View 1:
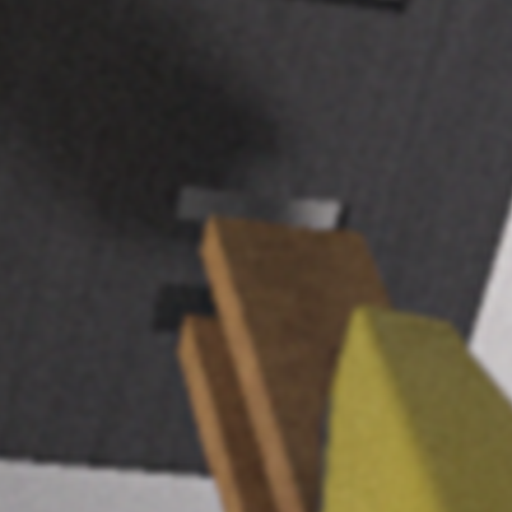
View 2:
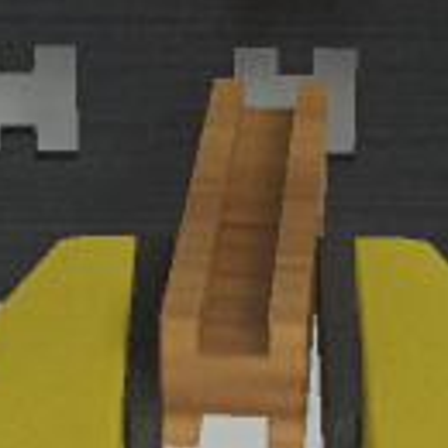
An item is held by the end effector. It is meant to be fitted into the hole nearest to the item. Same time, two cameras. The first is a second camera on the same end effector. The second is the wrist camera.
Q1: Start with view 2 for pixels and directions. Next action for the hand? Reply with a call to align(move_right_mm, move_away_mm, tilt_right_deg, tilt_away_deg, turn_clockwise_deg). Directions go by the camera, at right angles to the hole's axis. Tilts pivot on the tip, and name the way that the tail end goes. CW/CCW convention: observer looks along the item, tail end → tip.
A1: align(1.7, 0.0, 4, 0, 0)
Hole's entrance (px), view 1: (249, 268)
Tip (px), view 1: (269, 290)
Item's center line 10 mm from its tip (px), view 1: (307, 402)
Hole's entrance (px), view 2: (294, 106)
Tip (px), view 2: (270, 131)
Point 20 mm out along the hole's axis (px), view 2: (301, 227)
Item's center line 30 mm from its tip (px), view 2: (239, 342)
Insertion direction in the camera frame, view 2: [0.01, -0.30, 0.95]
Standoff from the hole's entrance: 4.5 mm
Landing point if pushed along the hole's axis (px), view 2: (270, 106)
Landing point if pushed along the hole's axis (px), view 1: (255, 239)
